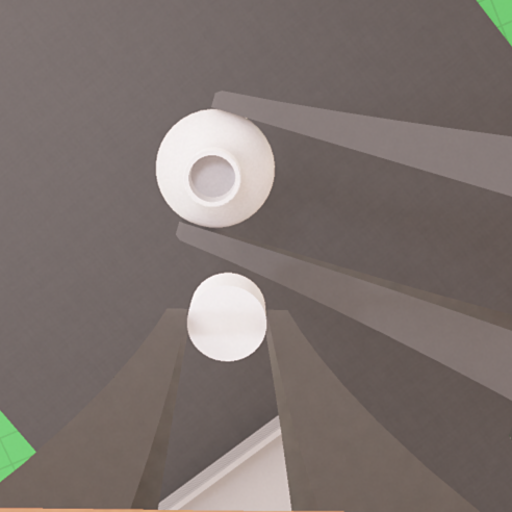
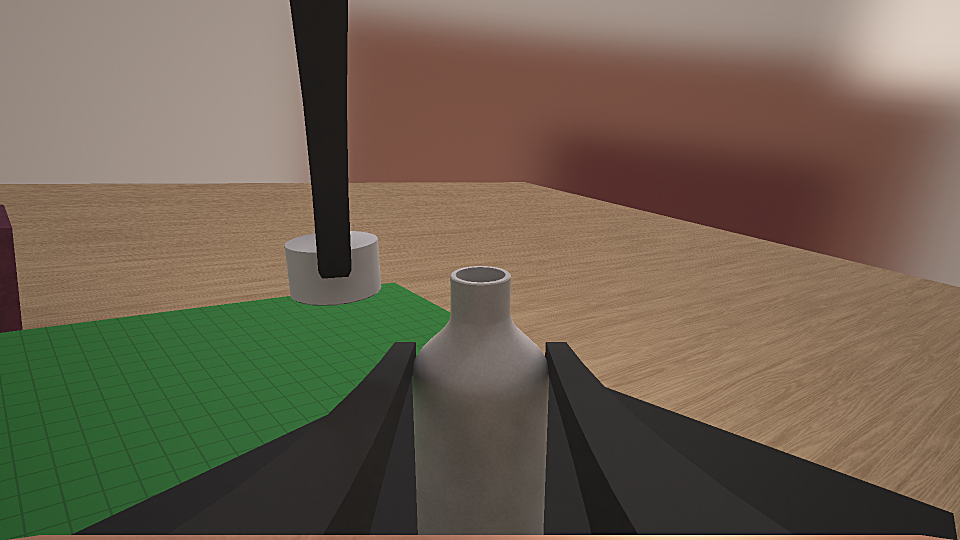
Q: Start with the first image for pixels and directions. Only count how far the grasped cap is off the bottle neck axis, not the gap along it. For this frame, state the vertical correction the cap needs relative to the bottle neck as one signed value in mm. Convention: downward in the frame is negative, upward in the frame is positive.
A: +35 mm
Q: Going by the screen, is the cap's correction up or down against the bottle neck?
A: The correction is up on the screen.
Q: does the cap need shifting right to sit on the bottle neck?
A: no
